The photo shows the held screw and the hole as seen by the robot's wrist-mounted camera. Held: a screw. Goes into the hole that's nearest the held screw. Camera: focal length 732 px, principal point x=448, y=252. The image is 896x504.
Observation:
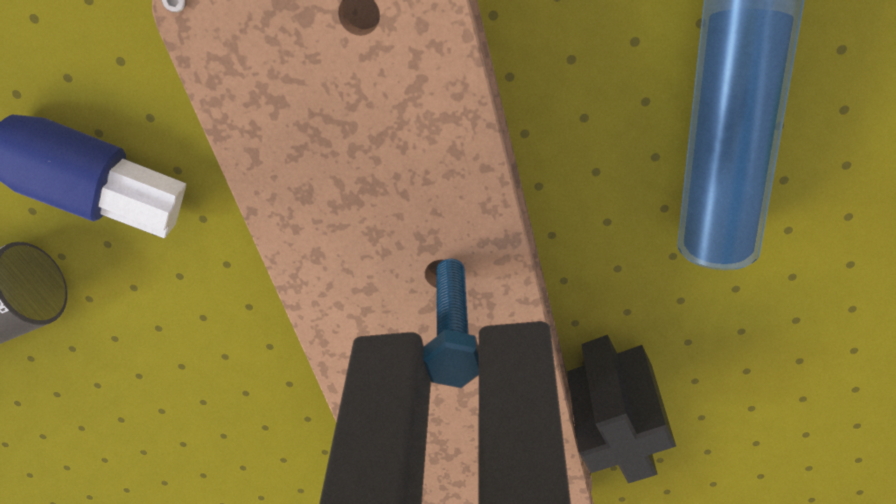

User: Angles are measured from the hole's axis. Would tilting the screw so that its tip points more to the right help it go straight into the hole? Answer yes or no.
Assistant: yes

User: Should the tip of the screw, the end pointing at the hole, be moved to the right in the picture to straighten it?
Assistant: Yes

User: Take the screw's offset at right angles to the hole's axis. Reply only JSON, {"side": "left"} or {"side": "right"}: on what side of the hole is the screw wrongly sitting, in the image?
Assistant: {"side": "right"}

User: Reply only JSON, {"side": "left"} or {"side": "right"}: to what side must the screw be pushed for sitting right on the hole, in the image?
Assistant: {"side": "left"}

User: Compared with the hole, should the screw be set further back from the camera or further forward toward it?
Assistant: Further back

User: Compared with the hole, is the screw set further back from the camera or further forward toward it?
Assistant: Further forward

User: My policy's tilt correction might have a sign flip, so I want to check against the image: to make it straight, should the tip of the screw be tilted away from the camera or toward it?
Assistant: The tip should be tilted away from the camera.

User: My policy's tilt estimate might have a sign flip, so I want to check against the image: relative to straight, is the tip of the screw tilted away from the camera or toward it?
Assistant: The tip is tilted toward the camera.
